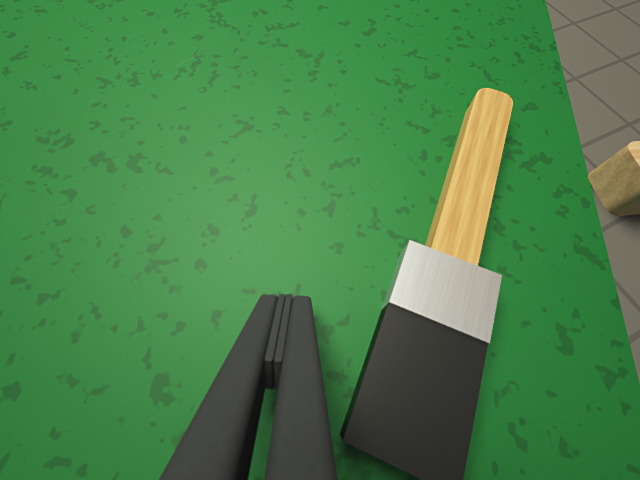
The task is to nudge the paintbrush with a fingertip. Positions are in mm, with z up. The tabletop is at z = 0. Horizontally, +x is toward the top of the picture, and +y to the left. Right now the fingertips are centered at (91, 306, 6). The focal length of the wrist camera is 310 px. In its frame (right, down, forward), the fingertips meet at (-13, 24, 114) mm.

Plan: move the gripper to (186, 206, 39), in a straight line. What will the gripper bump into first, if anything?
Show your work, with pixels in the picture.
Path of the gripper's tip: (285, 306) to (538, 58)
Height above the table: 6 mm to 39 mm
Nothing is in the way.
Answer: Nothing

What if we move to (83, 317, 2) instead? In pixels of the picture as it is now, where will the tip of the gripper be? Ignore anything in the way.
(257, 330)

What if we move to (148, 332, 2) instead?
(235, 182)

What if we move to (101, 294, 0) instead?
(318, 284)

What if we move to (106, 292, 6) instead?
(323, 268)
